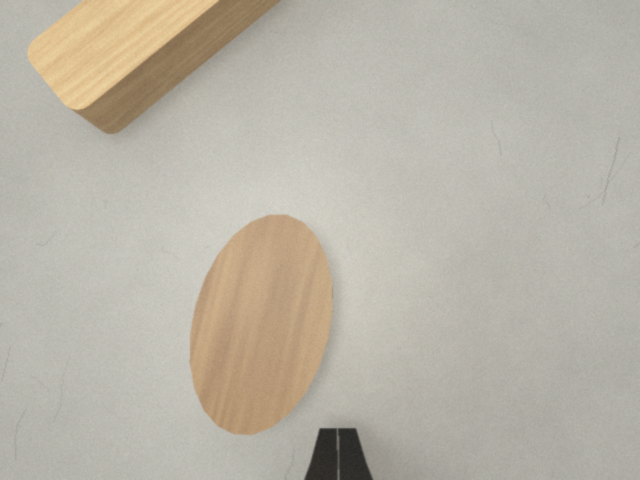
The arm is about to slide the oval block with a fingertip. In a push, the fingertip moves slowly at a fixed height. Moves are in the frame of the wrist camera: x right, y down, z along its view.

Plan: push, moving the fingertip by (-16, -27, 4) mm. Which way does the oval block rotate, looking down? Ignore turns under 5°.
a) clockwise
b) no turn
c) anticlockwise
b
